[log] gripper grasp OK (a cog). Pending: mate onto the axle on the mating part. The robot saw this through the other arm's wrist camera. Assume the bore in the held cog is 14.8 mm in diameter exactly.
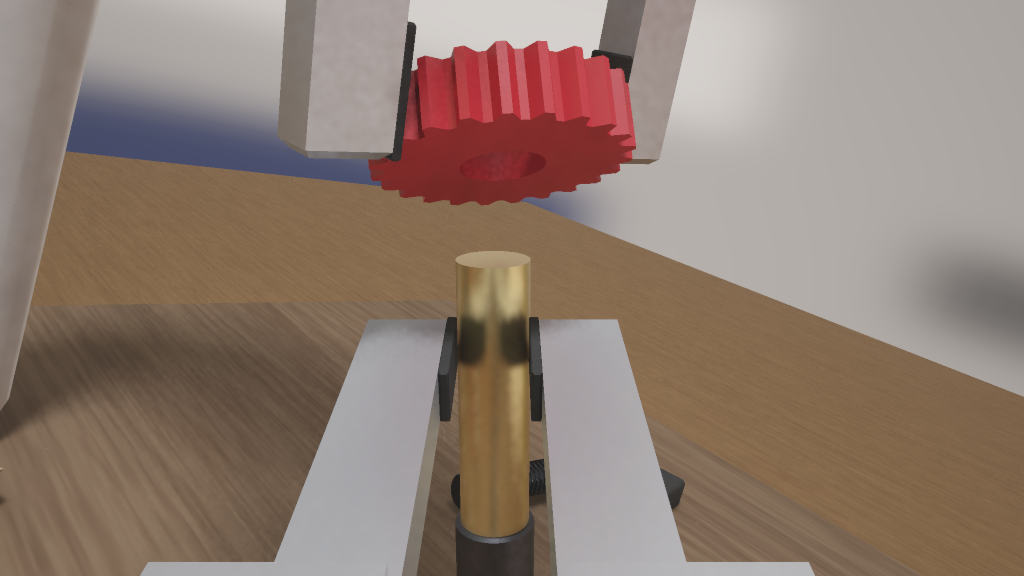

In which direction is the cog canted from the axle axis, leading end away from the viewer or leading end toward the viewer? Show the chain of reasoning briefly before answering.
If it were straight, the cog would be seen about 83° from end-on
It's seen about 109° from end-on
Its back end leans 109 - 83 = 26° away from the viewer, so its leading end points toward the viewer
Final answer: Toward
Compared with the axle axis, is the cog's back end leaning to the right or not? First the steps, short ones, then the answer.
Leading end at [503, 166]
10 mm back along its center line: [497, 110]
If it were straight, that would be at [502, 105]
The difference has a component of 5.0 px to the left
At about 5.96 px/mm, that's 5.0 / 5.96 = 0.8 mm
Its back end leans asin(0.8 / 10) = 5° that way, so its leading end points to the right
Final answer: No
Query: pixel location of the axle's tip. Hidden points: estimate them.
[493, 259]
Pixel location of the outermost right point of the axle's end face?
[530, 259]
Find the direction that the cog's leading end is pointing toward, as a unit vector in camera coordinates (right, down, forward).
[0.09, 0.98, -0.17]
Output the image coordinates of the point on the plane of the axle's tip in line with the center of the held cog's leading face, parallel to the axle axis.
[503, 260]
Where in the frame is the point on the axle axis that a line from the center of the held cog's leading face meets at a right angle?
[492, 165]
